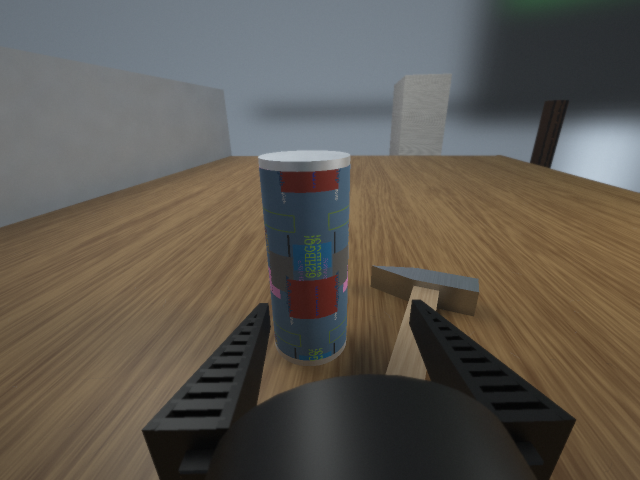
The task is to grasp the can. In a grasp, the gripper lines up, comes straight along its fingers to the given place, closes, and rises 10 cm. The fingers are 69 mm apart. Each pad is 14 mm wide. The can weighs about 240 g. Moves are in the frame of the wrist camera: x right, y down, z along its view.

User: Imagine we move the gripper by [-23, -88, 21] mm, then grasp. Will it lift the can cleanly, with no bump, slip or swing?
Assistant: Yes.

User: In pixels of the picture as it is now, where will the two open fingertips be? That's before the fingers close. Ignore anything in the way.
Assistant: [234, 148] and [357, 146]

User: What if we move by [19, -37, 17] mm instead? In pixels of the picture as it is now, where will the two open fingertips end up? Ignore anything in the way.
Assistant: [309, 238] and [435, 236]

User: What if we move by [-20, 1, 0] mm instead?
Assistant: [227, 317] and [368, 314]
